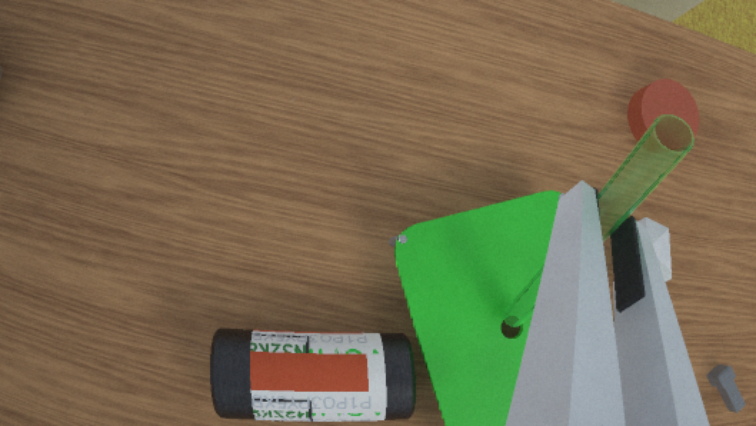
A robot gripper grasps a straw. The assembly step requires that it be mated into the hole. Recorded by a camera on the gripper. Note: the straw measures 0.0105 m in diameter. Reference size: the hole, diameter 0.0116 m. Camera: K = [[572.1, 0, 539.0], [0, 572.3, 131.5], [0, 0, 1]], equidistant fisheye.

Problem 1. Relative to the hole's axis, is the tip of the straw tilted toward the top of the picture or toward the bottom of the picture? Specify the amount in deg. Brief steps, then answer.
Tip at (513, 316)
50 mm back along its center line: (540, 286)
If it were straight, that would be at (557, 325)
The difference has a component of 33.7 px toward the top of the picture
At about 2.49 px/mm, that's 33.7 / 2.49 = 13.5 mm
Its rear end leans asin(13.5 / 50) = 16° that way, so its tip points toward the bottom of the picture
Answer: 16° down
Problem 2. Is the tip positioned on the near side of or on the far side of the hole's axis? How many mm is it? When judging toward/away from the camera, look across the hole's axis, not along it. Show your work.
Tip at (513, 316), hole at (512, 327)
Gap along the axis ≈ 5.2 mm
Pushed straight in, it lands at (510, 315)
Its miss has a component of 4.8 px to the near side
Scale that way ≈ 1.94 px/mm
Offset = 4.8 / 1.94 = 2.5 mm
Answer: 2.5 mm to the near side
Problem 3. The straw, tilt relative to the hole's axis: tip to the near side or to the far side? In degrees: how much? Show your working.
Tip at (513, 316)
50 mm back along its center line: (540, 286)
If it were straight, that would be at (557, 325)
The difference has a component of 22.3 px to the near side
At about 2.31 px/mm, that's 22.3 / 2.31 = 9.7 mm
Its rear end leans asin(9.7 / 50) = 11° that way, so its tip points to the far side
Answer: 11° to the far side
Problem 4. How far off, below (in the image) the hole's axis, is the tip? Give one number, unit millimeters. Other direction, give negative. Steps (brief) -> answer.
Tip at (513, 316), hole at (512, 327)
Gap along the axis ≈ 5.2 mm
Pushed straight in, it lands at (510, 315)
Its miss has a component of 11.1 px toward the top of the picture
Scale that way ≈ 2.03 px/mm
Offset = 11.1 / 2.03 = 5.5 mm
Answer: -5.5
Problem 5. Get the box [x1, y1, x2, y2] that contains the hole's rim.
[500, 315, 523, 339]
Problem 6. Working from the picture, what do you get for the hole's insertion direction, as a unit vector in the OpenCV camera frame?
[-0.39, 0.22, 0.89]
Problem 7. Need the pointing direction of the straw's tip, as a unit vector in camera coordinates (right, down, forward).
[-0.25, 0.52, 0.81]
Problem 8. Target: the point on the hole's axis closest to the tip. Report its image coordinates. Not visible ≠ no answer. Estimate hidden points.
(515, 328)
